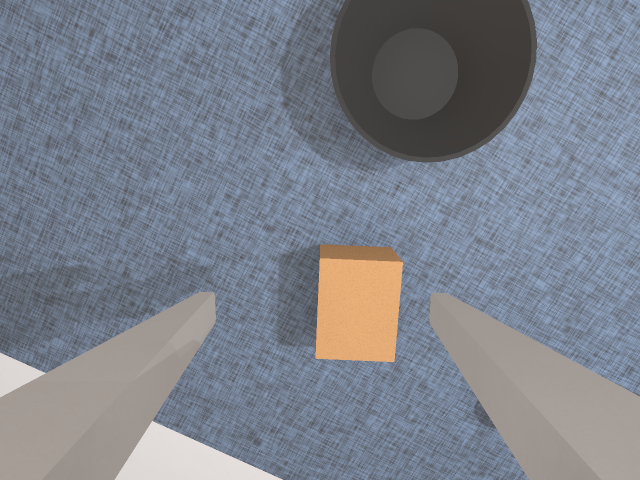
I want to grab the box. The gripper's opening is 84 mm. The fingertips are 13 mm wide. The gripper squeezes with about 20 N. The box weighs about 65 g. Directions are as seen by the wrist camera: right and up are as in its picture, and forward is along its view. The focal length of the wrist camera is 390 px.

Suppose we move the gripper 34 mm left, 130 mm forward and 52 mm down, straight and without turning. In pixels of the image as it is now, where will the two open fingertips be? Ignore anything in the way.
(216, 347) and (332, 347)

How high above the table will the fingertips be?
71 mm

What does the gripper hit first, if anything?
Nothing

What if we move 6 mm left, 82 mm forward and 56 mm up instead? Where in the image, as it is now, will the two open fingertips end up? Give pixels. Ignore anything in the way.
(241, 189) and (380, 190)

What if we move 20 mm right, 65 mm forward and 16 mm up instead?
(282, 258) and (432, 258)

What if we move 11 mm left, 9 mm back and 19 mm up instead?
(178, 258) and (406, 258)

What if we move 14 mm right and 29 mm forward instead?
(262, 295) and (442, 296)
